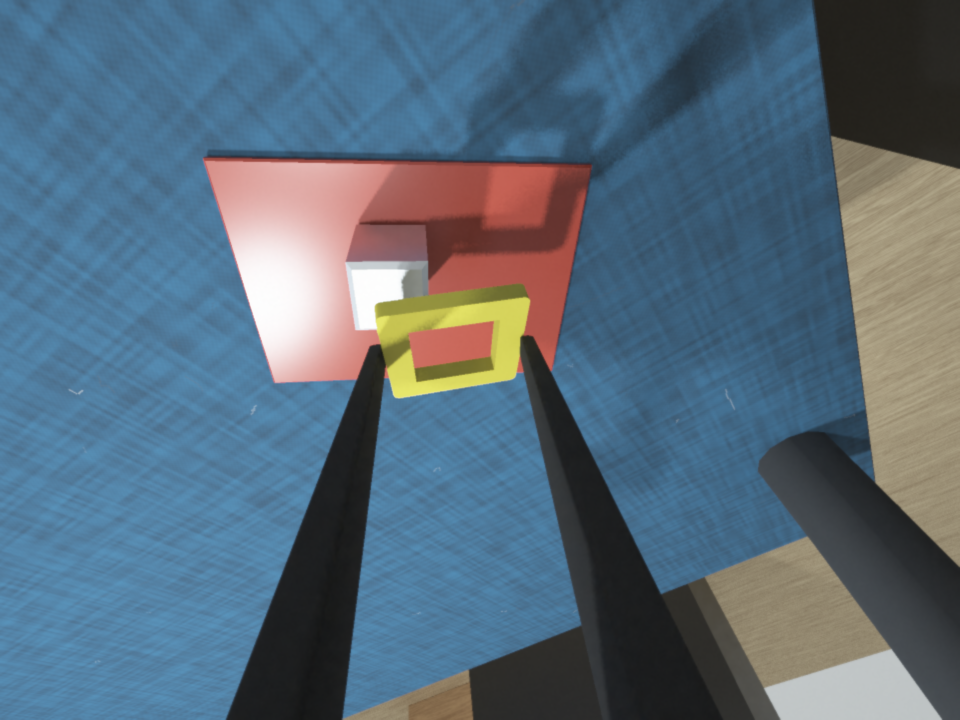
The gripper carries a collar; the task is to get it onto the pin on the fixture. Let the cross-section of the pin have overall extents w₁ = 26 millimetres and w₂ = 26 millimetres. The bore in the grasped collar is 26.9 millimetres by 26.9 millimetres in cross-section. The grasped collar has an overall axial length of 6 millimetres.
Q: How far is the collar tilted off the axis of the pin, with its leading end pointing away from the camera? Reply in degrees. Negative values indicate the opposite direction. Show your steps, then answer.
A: Leading end at (452, 338)
10 mm back along its center line: (457, 363)
If it were straight, that would be at (454, 357)
The difference has a component of 7.6 px farther from the camera
At about 2.58 px/mm, that's 7.6 / 2.58 = 2.9 mm
Its back end leans asin(2.9 / 10) = 17° that way, so its leading end points closer to the camera
Answer: -17

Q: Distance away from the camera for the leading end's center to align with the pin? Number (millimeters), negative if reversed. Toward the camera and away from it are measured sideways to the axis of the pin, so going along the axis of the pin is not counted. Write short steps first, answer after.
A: Leading end at (452, 338), pin at (389, 300)
Gap along the axis ≈ 15.0 mm
Pushed straight on, it lands at (449, 314)
Its miss has a component of 14.9 px farther from the camera
Scale that way ≈ 2.53 px/mm
Offset = 14.9 / 2.53 = 5.9 mm
Answer: -5.9

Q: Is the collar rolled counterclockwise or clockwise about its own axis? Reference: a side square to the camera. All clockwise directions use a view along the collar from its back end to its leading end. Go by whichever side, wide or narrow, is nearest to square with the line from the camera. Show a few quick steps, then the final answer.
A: Across its leading end, its midline runs from (384, 348) to (517, 329)
Square to the camera, that would run from (385, 353) to (517, 324)
So it's rolled about 7° clockwise
Answer: Clockwise

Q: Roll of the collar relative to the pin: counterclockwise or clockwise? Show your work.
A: Across its leading end, its midline runs from (384, 348) to (517, 329)
Matched to the pin, that would run from (383, 345) to (516, 331)
So it's rolled about 4° counterclockwise
Answer: Counterclockwise
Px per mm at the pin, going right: 3.0
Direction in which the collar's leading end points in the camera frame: [-0.20, -0.80, 0.56]
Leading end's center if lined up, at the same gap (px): (387, 324)
